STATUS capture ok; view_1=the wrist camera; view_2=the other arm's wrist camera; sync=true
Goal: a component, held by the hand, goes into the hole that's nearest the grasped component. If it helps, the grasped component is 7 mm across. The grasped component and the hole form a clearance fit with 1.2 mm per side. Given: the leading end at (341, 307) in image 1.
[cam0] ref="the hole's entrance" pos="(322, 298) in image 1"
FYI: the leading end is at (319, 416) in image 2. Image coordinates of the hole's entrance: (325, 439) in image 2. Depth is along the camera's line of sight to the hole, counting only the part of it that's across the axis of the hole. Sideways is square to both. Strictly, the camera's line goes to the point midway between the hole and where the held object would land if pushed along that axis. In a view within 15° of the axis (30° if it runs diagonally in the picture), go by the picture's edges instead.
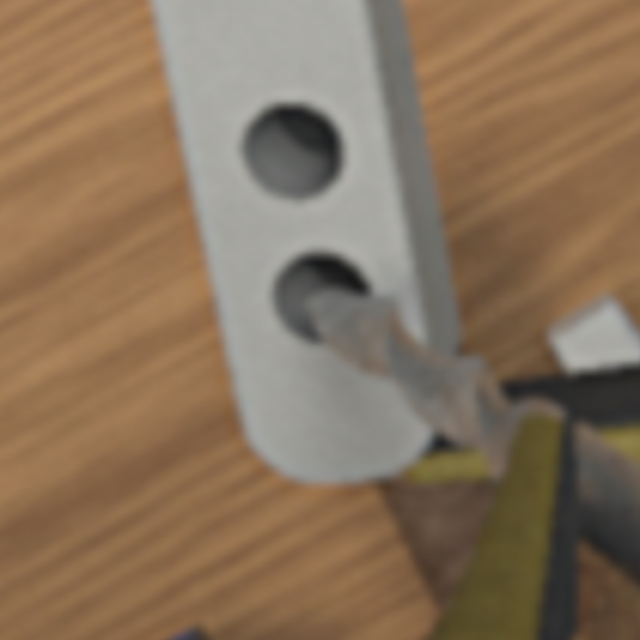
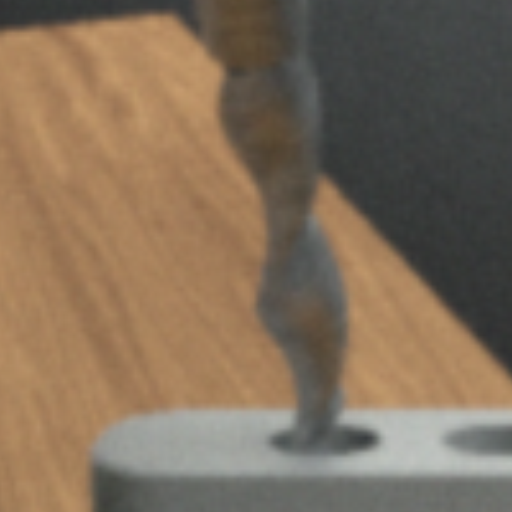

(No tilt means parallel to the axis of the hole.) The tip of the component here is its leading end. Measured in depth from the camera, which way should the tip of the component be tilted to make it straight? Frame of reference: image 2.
Toward the camera
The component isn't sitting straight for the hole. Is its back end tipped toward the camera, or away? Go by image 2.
Toward
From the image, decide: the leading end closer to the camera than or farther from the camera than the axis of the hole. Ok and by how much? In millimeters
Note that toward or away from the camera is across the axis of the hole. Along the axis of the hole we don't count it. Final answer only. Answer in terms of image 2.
closer, 2 mm
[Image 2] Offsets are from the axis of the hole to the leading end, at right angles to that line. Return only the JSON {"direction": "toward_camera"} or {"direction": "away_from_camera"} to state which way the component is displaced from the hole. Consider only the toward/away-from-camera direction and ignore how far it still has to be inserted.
{"direction": "toward_camera"}
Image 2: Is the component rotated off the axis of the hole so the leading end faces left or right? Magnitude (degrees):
right, 6°
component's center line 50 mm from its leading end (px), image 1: (620, 510)
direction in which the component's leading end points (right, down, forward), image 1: [-0.51, -0.28, 0.81]
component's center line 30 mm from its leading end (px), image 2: (269, 112)
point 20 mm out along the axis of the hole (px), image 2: (320, 195)
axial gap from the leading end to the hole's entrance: 3 mm
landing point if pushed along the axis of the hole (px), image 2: (320, 447)
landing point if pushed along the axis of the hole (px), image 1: (345, 298)
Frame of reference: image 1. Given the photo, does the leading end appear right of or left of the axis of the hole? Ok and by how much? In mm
right, 2 mm
